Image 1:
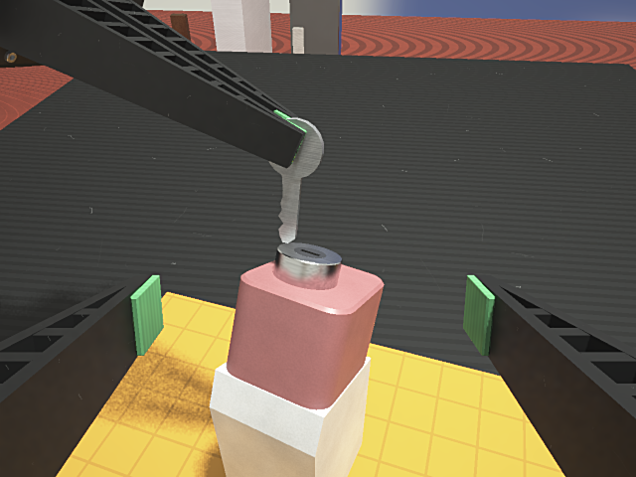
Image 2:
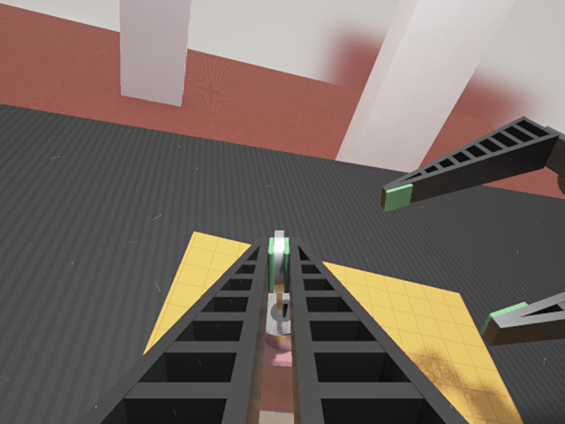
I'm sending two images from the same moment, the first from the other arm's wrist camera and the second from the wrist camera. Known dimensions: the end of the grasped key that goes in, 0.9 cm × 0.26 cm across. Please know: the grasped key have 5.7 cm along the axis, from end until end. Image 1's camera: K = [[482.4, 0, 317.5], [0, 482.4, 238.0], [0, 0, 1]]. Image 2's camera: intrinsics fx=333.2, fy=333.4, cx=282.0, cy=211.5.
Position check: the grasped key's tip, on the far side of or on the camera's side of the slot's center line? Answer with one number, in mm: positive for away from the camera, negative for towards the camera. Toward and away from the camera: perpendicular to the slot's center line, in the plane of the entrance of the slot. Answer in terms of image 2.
-11.9
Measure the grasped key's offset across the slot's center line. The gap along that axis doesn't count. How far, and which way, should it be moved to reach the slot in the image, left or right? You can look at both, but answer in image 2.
4.7 mm right
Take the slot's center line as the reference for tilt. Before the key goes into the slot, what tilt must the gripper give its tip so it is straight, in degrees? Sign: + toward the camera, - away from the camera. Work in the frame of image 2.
+5°
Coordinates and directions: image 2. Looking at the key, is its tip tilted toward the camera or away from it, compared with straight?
away
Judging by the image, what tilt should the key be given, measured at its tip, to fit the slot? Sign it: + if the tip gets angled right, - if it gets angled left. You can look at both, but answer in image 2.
10°
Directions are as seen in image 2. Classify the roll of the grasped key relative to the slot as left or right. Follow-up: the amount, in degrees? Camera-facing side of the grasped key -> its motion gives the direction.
Right, 10°
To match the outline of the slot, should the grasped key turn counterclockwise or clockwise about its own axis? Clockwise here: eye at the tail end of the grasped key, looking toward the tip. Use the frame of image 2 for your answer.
Clockwise
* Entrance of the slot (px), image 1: (310, 252)
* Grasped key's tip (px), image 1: (286, 241)
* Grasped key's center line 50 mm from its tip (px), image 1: (295, 134)
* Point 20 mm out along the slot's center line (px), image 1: (318, 210)
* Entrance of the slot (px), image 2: (284, 310)
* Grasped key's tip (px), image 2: (279, 328)
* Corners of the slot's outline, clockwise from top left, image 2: (283, 303), (288, 303), (285, 317), (280, 317)
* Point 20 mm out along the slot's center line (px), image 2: (277, 282)
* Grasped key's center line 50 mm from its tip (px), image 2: (279, 250)
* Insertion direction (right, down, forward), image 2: [0.18, 0.84, 0.52]
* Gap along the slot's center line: 1.7 mm
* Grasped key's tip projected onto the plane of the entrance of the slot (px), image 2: (280, 331)
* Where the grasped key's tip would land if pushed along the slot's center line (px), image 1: (285, 245)
